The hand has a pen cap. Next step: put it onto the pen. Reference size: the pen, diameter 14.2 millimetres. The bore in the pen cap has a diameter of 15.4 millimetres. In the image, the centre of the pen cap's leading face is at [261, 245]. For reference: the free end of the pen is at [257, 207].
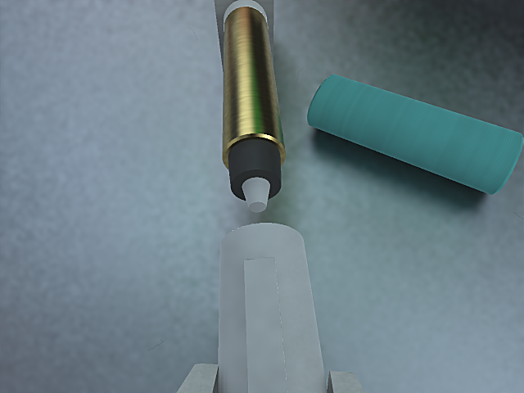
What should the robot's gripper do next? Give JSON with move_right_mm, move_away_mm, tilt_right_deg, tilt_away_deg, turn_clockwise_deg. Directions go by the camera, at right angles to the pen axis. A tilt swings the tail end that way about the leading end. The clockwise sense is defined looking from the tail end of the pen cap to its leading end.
{"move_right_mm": -0.4, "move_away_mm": 0.3, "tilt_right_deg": 0, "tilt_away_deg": 0, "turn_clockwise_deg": 0}
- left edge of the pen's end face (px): [248, 207]
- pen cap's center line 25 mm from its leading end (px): [270, 368]
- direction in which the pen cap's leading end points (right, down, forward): [-0.06, -0.79, 0.61]
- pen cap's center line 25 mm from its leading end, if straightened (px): [270, 368]
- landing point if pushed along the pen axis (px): [259, 206]
